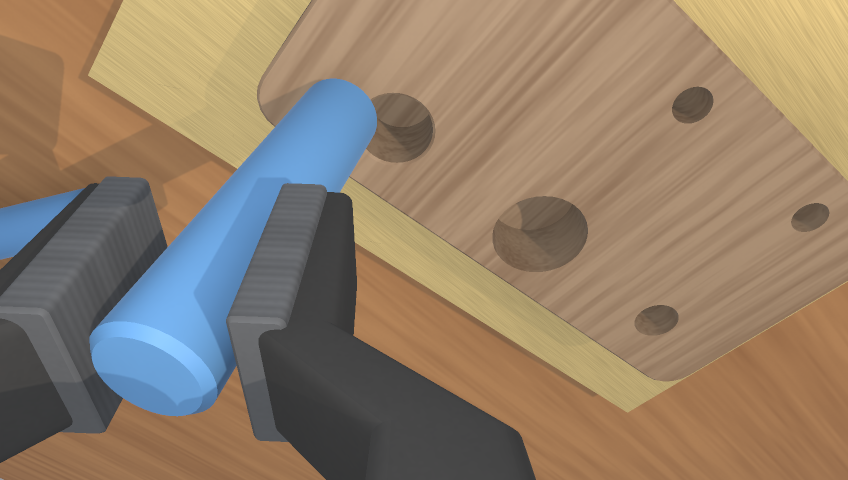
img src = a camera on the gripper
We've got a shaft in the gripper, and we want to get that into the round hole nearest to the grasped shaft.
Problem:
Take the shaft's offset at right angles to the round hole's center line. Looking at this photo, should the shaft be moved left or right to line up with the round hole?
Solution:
It should be moved right.
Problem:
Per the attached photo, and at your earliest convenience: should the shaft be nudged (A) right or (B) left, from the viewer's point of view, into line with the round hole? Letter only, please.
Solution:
A
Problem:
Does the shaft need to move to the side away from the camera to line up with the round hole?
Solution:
Yes
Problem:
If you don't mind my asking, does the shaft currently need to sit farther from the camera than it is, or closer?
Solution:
farther
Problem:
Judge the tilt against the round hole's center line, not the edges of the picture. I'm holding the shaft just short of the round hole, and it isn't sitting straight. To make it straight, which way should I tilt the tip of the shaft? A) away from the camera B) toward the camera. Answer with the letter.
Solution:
A
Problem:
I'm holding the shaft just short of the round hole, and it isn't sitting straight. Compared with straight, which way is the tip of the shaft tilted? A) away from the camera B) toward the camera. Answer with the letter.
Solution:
B
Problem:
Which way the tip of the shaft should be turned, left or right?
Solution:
It should be turned to the left.
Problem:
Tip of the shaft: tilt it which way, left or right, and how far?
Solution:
10° to the left
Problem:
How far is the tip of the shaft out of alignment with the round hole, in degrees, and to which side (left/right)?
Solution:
10 degrees, right
